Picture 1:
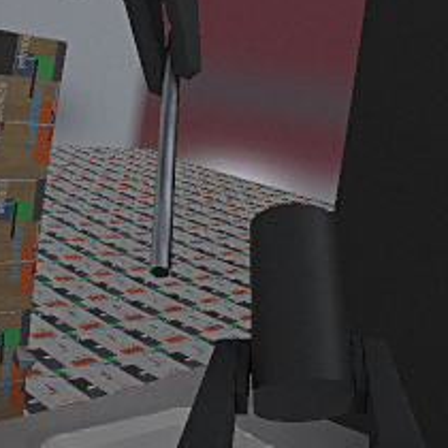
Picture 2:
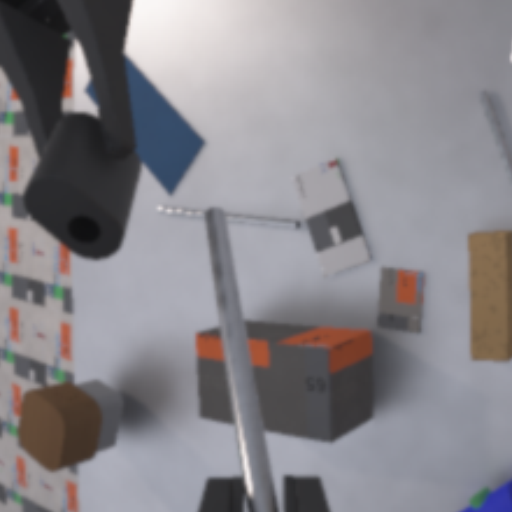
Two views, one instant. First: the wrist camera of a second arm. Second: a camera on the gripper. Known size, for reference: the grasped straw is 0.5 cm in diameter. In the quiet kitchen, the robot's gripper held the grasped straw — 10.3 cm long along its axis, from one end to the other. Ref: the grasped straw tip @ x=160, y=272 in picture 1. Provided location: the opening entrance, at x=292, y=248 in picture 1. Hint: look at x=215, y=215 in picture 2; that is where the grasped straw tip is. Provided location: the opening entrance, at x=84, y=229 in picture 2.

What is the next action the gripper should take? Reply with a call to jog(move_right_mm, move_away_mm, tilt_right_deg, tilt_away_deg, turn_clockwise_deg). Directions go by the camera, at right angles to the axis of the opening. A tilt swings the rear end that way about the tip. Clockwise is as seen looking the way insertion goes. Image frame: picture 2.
jog(-30.0, 14.9, -9, -3, 0)

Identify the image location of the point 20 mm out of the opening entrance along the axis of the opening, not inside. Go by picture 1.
x=287, y=170

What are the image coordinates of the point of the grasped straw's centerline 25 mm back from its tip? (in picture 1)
x=164, y=193

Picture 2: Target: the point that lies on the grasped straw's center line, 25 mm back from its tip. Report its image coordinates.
x=226, y=288

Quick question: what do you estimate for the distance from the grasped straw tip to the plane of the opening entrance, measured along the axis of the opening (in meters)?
0.0029

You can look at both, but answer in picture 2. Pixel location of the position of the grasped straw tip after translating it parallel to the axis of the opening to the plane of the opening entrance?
x=215, y=208

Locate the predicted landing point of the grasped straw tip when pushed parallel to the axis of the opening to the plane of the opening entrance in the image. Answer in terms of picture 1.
x=159, y=283

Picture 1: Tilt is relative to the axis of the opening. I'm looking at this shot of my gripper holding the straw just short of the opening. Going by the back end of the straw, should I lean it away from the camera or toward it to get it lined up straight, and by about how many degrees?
Toward the camera, 9°
